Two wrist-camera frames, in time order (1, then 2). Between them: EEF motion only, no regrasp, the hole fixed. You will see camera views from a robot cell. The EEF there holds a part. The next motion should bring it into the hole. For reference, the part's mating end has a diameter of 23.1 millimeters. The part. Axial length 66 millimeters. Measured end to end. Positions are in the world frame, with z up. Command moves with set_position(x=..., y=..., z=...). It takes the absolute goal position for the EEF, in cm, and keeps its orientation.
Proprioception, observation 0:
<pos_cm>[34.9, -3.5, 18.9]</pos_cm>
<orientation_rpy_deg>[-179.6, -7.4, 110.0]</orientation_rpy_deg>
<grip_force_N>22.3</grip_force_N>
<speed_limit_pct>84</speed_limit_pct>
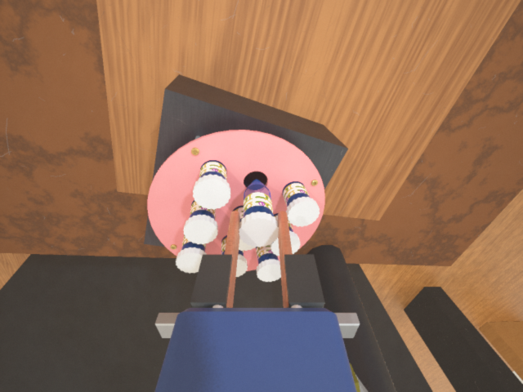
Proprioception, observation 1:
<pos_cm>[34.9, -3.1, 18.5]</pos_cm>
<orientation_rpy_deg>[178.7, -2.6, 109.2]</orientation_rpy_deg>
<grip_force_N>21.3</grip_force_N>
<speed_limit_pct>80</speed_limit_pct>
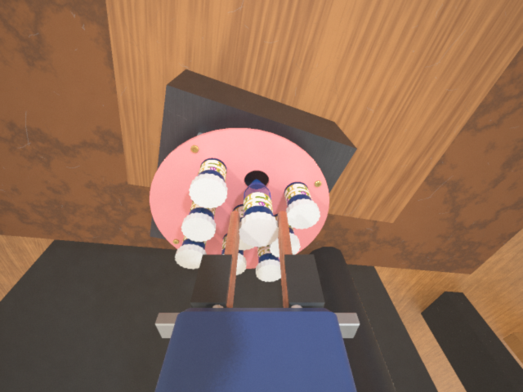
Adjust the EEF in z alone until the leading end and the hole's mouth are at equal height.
set_position(x=34.9, y=-3.1, z=18.4)

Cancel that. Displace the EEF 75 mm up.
set_position(x=34.9, y=-3.1, z=26.0)
